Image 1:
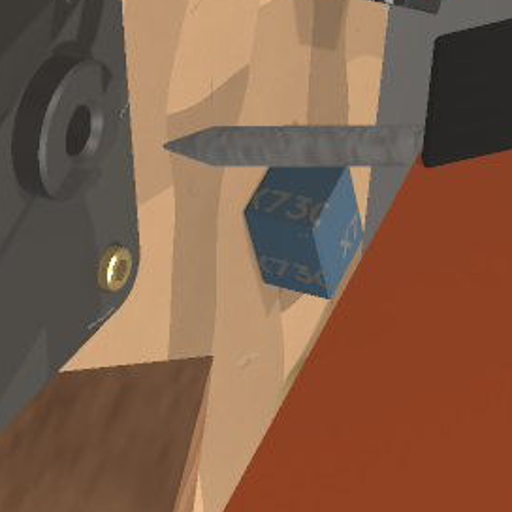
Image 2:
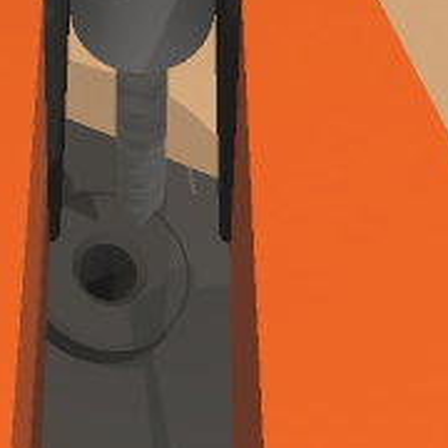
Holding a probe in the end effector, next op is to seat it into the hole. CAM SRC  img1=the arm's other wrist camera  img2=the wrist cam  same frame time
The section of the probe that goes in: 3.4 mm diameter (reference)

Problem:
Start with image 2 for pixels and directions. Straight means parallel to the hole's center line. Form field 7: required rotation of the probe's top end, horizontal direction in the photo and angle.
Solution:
Right, 16°

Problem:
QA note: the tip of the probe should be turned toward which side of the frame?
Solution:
Left

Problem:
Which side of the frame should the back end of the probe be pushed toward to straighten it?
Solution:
Right

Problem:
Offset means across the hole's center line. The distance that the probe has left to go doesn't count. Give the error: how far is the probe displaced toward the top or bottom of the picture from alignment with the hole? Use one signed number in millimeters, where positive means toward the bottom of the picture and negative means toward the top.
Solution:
-0.6 mm

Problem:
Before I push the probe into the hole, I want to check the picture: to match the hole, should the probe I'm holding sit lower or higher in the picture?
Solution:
lower
